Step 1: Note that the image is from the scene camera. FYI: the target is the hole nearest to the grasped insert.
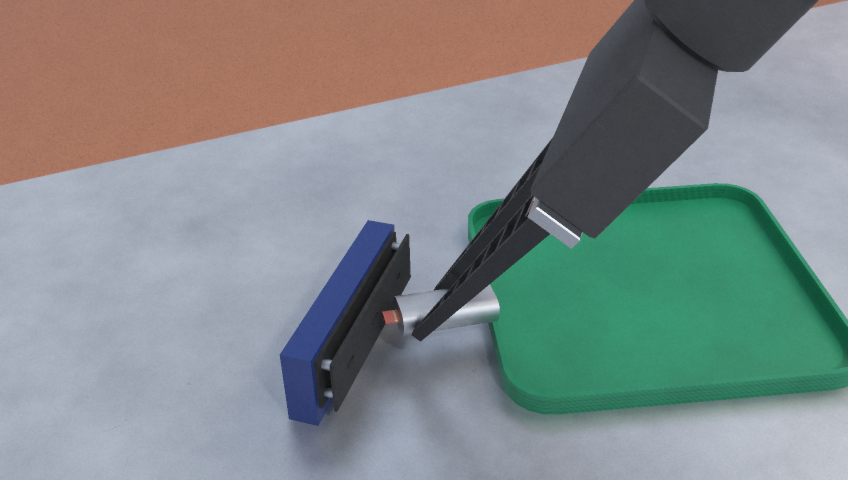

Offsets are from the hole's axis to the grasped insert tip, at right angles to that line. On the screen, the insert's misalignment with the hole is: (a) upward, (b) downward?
(a) upward
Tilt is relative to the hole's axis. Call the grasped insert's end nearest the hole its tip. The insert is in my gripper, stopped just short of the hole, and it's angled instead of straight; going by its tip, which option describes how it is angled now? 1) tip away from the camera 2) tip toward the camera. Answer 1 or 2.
2
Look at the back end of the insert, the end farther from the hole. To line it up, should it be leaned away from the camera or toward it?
Toward it
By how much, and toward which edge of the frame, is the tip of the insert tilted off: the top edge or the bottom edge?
19° toward the bottom edge
